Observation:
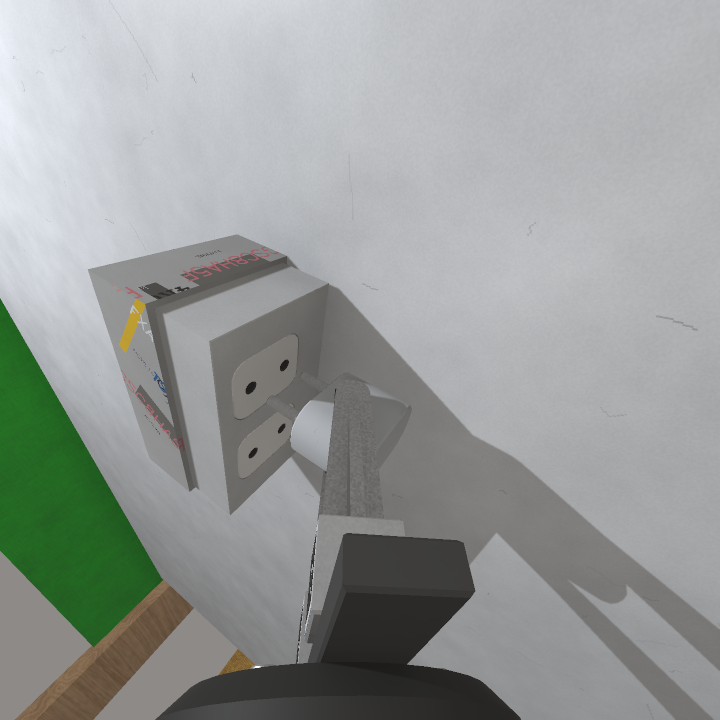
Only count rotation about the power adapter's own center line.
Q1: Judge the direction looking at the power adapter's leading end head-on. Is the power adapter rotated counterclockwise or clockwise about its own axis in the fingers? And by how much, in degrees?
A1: 0°
